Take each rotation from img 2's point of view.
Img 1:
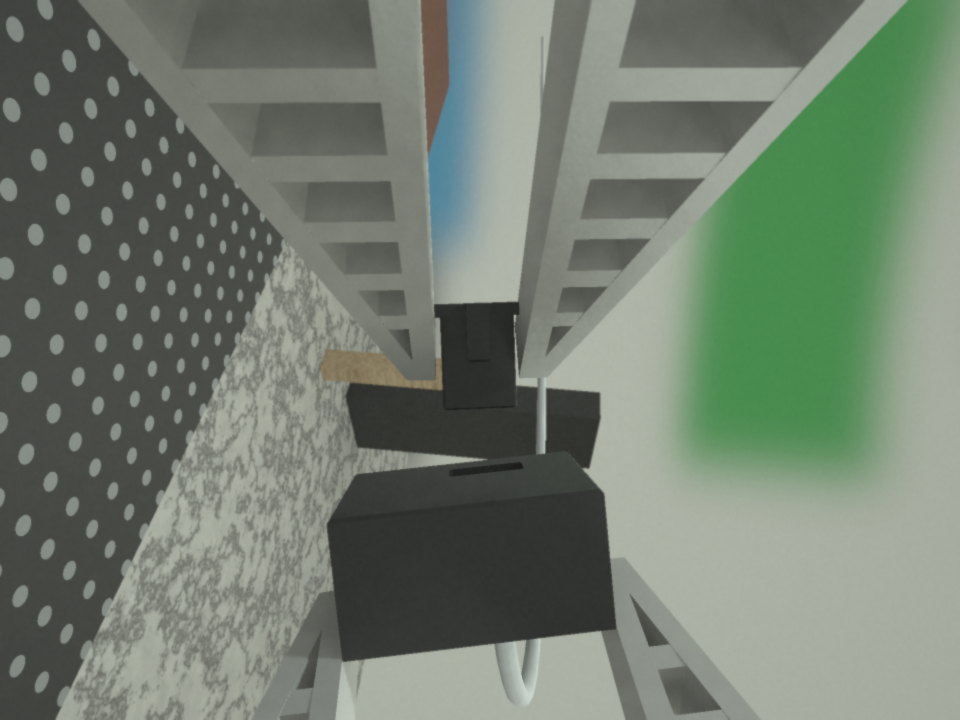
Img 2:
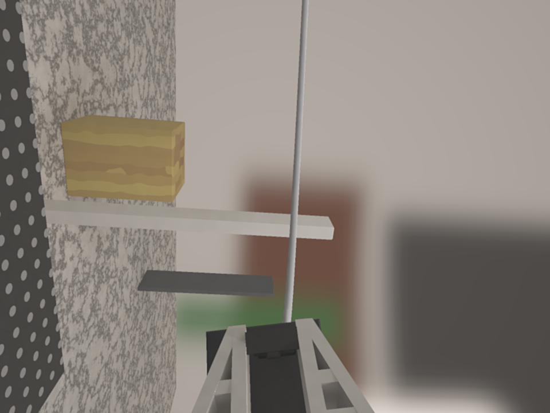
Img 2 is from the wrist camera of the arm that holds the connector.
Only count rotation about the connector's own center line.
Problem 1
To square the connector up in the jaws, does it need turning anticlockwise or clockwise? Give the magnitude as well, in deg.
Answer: 0°
